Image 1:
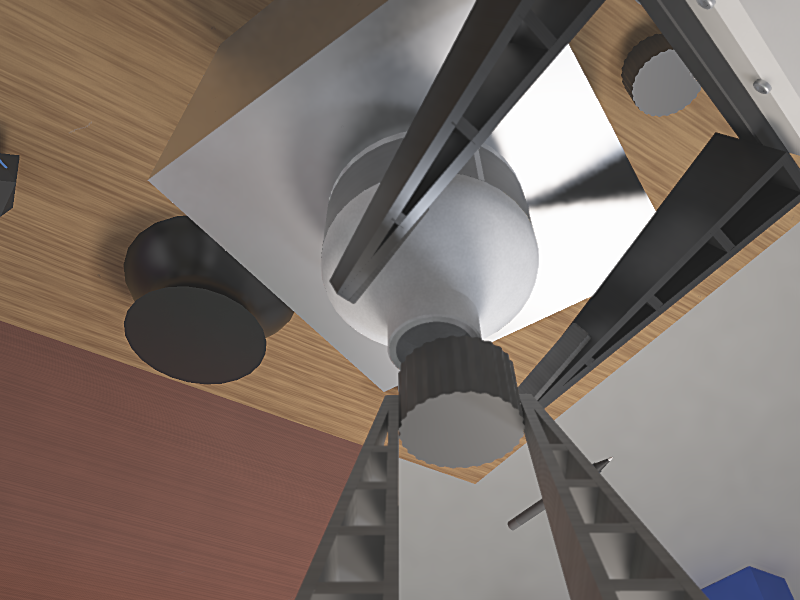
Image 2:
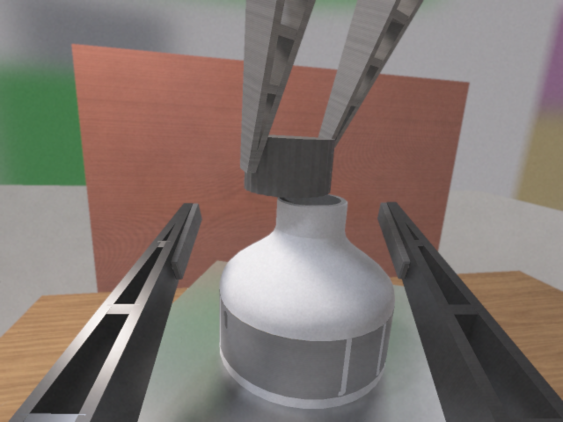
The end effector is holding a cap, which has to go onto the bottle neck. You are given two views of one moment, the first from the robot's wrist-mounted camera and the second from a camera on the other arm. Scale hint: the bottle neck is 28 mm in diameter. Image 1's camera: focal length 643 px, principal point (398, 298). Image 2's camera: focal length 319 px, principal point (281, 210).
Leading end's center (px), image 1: (456, 376)
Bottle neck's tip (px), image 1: (435, 349)
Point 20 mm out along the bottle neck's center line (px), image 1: (438, 403)
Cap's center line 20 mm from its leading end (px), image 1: (461, 431)
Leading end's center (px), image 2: (287, 188)
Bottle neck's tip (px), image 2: (312, 198)
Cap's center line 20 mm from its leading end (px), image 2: (290, 137)
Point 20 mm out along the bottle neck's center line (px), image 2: (316, 147)
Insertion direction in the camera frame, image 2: [-0.05, 0.97, 0.25]
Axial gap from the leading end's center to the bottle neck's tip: 3.1 mm
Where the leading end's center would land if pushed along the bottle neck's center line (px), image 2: (286, 196)
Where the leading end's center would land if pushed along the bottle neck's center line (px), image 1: (455, 368)
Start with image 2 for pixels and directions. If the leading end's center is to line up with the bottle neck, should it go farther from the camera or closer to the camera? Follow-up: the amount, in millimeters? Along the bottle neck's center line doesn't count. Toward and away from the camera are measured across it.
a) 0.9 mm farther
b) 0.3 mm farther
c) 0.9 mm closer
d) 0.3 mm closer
c
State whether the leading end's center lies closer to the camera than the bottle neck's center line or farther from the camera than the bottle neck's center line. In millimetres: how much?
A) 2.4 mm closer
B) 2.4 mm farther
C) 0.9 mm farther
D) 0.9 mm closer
C
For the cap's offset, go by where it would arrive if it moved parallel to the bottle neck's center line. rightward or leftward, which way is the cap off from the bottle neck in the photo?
leftward
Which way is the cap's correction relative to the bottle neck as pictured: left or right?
Right
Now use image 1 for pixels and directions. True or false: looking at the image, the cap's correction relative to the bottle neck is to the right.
False
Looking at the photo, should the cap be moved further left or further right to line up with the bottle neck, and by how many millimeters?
Further left, 5.5 mm
